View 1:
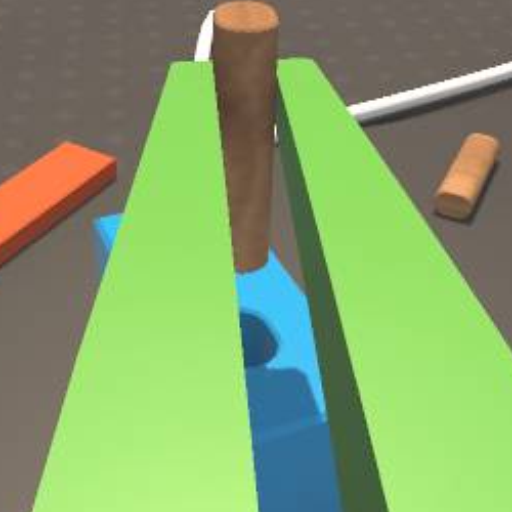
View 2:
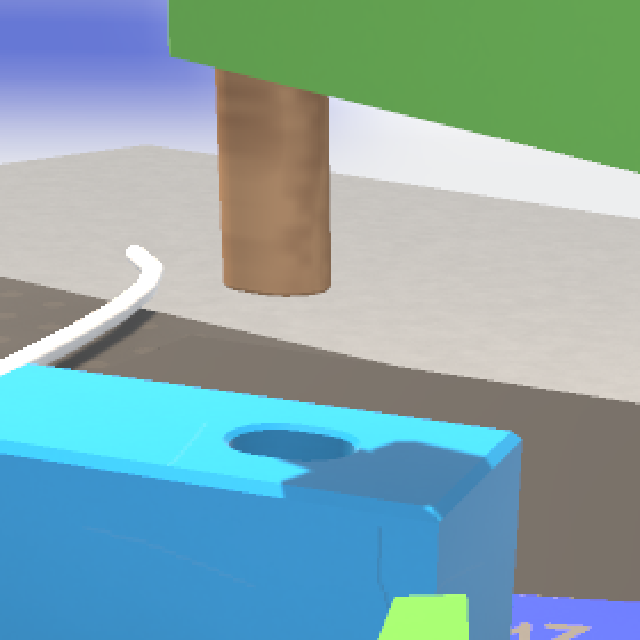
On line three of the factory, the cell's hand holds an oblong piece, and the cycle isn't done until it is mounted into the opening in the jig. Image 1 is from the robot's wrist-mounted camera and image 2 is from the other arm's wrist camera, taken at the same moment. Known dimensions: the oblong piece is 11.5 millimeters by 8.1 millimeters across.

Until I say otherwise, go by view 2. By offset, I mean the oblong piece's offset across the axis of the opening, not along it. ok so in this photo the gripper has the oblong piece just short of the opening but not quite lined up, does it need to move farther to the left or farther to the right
farther to the right
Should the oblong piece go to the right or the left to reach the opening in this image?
The right
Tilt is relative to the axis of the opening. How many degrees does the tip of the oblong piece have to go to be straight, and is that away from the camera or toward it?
2.7°, away from the camera
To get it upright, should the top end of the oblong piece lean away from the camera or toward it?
toward
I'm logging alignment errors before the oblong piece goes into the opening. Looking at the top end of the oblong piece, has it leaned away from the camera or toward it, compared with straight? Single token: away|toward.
away
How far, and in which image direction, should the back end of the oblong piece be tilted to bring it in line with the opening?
1.6° to the right
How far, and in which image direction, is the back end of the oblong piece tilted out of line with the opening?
1.6° to the left
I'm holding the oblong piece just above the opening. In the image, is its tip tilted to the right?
Yes
